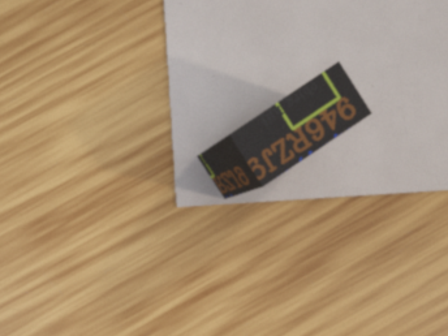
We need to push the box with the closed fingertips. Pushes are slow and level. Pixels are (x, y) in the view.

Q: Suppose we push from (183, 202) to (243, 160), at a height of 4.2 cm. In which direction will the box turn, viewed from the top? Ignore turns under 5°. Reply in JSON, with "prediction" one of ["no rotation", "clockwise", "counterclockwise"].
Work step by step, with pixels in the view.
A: In the view, it goes mostly right.
The center of mass is at (276, 136). Projected to the push's height, it's at (288, 130).
The push's line passes through the center of mass.
Pushing right, through the center of mass, slides it with almost no turn.
Answer: {"prediction": "no rotation"}
